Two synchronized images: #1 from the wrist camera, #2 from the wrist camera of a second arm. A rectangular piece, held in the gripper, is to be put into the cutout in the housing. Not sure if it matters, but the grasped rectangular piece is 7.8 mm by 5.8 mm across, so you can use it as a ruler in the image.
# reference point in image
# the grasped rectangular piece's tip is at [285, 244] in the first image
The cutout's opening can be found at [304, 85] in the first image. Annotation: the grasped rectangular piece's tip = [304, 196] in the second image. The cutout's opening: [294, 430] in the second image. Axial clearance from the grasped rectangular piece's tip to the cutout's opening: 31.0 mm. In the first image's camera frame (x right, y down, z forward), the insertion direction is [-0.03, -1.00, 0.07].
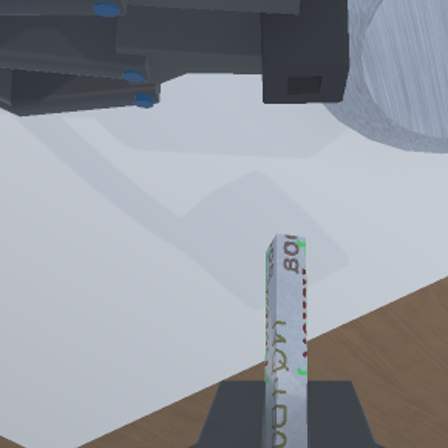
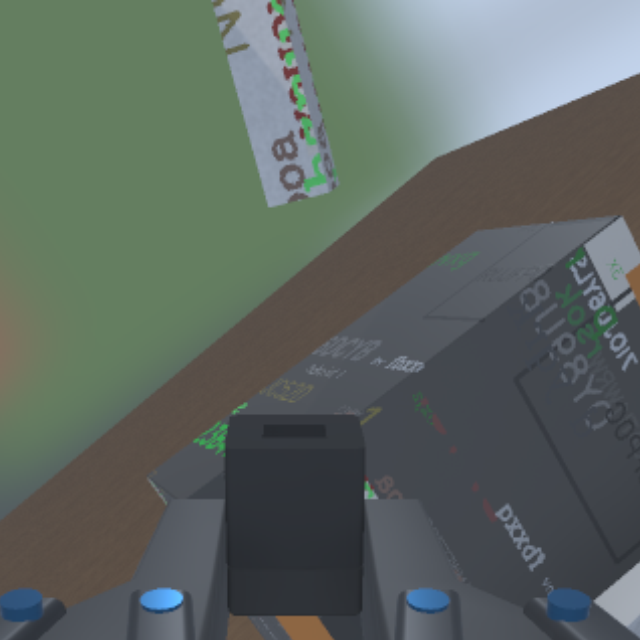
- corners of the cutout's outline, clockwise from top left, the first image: [288, 76], [322, 76], [319, 93], [287, 94]
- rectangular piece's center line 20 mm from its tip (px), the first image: [285, 341]
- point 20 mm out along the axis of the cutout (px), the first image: [307, 186]
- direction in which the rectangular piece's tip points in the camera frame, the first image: [0.00, -0.94, 0.33]
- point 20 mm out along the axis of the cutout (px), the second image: [294, 281]
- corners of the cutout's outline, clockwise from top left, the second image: [263, 424], [325, 424], [326, 437], [262, 437]
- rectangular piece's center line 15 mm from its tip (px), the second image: [271, 68]
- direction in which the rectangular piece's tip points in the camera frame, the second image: [0.26, 0.90, 0.35]
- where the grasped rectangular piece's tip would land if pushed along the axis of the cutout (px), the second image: [303, 440]
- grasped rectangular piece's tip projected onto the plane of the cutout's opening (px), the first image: [281, 88]

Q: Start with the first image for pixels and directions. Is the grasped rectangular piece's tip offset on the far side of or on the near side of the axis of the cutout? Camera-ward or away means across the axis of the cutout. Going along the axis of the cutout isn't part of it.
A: far side

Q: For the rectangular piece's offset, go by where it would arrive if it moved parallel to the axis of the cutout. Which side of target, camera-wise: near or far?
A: Far.

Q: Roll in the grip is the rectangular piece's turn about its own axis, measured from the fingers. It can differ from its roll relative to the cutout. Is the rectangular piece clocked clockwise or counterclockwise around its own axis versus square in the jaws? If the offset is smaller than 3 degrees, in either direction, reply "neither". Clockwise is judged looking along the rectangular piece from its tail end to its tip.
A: clockwise

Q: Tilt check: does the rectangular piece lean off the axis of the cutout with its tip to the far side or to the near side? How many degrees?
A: 15 degrees to the far side

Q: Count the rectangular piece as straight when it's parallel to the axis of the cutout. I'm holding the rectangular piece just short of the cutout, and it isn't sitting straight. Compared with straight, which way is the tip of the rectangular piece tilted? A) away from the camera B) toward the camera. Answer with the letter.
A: A

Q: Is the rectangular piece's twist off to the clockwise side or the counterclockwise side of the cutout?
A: clockwise

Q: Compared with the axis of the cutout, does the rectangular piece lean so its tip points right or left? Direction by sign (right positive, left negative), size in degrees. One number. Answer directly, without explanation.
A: 1

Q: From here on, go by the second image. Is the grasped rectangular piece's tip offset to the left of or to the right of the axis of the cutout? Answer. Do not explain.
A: right

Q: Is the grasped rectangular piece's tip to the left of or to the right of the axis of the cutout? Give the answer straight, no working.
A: right

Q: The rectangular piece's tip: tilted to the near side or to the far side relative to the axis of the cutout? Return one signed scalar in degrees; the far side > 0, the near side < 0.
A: 2

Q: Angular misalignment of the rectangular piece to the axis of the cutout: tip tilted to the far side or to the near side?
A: far side
